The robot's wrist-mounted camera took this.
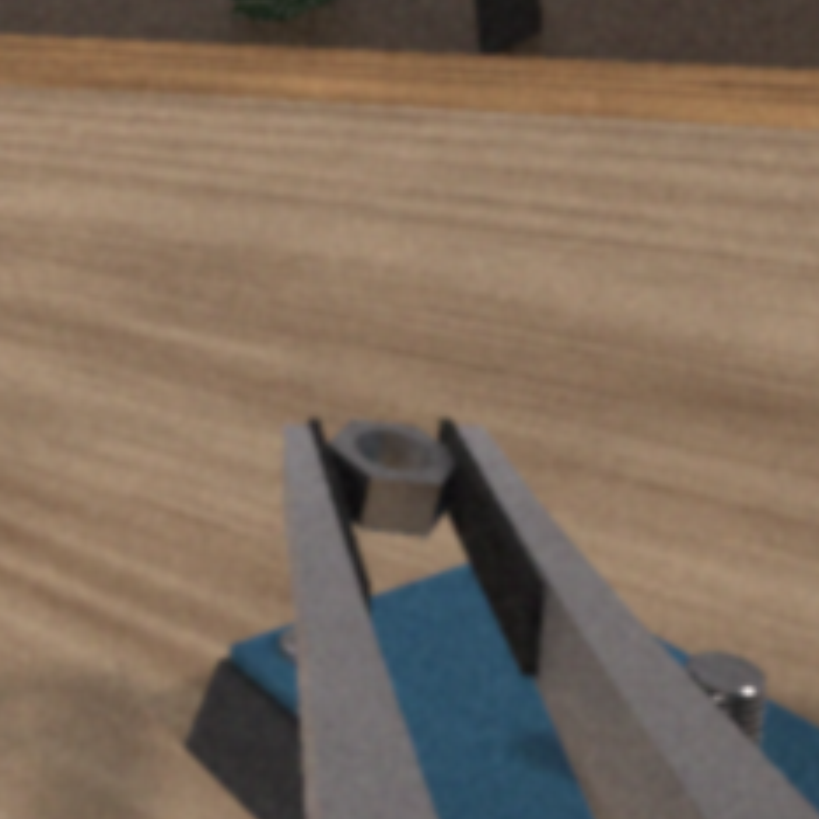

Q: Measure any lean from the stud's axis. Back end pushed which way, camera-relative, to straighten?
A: Away from the camera.

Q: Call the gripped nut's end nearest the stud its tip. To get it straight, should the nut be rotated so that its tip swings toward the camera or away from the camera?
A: Toward the camera

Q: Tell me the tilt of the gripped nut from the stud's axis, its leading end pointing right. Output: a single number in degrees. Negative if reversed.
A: -9

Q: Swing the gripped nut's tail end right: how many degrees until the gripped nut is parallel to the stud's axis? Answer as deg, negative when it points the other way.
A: -9

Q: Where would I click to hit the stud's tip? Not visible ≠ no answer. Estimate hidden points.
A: (726, 670)

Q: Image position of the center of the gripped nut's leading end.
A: (383, 503)

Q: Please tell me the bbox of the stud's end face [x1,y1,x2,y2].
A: [687, 650, 767, 691]

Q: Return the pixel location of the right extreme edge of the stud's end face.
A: (767, 676)

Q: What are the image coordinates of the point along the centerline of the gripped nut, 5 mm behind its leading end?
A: (394, 451)

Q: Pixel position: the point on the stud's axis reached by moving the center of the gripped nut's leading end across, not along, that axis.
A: (739, 549)

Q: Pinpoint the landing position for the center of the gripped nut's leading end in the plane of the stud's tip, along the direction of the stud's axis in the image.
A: (379, 615)
